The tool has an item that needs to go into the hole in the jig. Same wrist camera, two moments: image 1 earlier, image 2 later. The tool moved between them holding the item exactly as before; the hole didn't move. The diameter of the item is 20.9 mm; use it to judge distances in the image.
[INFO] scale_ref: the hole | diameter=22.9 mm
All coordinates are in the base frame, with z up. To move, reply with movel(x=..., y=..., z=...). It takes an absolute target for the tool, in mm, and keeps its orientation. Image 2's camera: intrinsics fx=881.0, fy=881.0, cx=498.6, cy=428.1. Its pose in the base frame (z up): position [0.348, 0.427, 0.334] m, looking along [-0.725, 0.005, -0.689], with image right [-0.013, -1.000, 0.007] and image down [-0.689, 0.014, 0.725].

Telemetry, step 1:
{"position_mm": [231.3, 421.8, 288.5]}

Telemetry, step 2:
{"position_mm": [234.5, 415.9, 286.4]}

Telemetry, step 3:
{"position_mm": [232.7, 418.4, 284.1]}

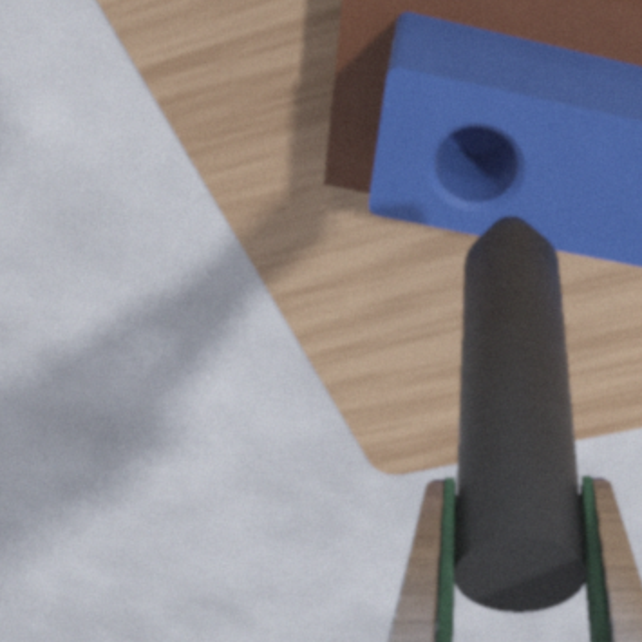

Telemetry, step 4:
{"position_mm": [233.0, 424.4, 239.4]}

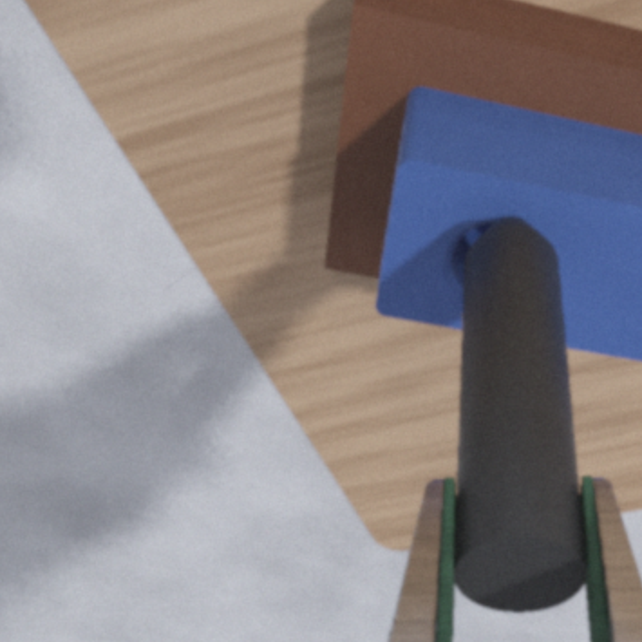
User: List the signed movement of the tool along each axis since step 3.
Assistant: [0.3, 6.0, -44.7]
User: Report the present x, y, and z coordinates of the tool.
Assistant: [233.0, 424.4, 239.4]
